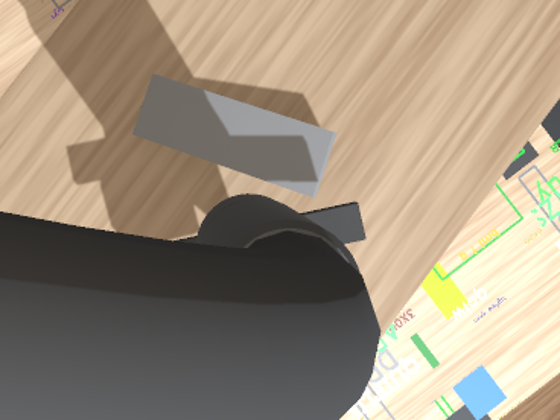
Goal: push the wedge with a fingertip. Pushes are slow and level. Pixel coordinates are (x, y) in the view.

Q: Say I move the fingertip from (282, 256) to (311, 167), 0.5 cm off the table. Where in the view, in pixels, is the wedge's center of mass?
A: (254, 141)

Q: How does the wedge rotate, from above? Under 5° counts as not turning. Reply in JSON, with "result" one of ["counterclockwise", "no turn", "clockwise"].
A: {"result": "counterclockwise"}
